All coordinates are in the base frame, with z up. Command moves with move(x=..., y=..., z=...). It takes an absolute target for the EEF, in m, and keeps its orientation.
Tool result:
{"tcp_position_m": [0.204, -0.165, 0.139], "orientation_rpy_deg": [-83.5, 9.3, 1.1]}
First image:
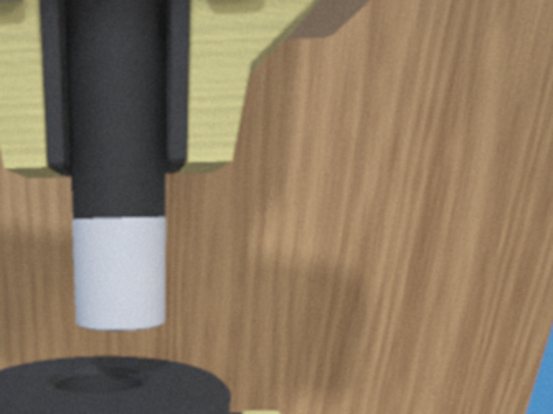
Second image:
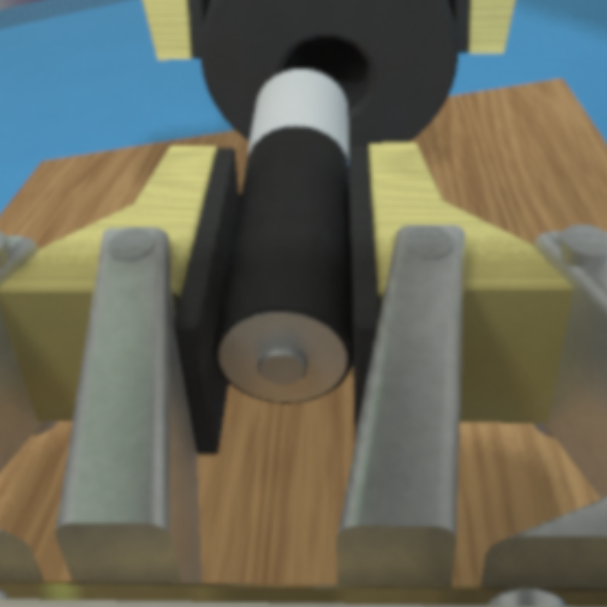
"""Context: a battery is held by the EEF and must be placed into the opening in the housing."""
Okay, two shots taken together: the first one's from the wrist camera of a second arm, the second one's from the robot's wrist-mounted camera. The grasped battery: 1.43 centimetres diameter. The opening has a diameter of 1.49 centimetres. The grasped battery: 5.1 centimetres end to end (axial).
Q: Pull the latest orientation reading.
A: [-83.5, 9.3, 1.1]
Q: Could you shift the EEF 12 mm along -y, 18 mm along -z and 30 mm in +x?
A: move(x=0.234, y=-0.177, z=0.121)
